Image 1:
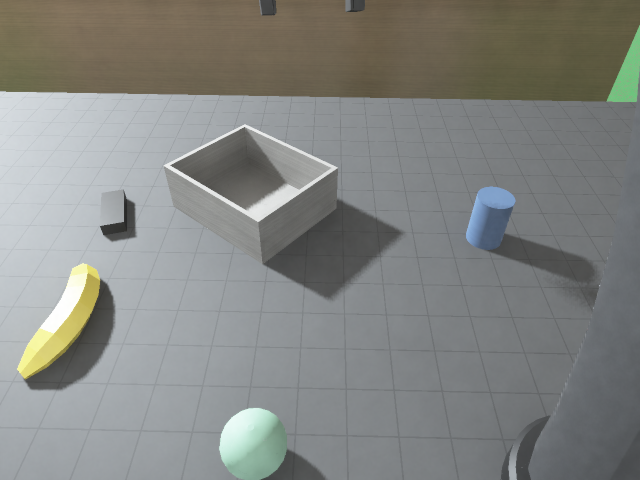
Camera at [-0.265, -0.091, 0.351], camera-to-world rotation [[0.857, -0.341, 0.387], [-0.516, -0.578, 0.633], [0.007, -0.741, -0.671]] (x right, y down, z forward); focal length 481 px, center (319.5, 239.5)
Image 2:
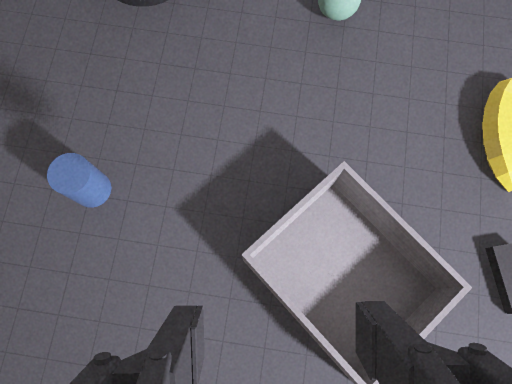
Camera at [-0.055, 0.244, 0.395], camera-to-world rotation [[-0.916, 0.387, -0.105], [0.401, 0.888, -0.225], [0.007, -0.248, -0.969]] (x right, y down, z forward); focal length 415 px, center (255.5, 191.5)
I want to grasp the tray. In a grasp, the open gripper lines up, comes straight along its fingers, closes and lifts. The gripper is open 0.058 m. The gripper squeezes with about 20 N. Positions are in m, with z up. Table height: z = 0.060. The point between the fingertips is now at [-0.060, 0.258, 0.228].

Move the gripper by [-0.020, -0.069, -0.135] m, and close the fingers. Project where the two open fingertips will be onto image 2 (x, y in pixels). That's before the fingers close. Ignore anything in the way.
[215, 215] and [294, 213]

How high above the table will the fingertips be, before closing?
0.033 m

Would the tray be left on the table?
Yes

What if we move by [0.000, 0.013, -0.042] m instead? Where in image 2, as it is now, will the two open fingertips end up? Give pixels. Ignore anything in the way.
[224, 351] and [346, 348]

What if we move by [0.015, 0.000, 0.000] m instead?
[168, 346] and [321, 343]

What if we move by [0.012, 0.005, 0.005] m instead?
[177, 358] and [336, 354]

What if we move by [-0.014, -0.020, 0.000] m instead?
[217, 268] and [363, 265]
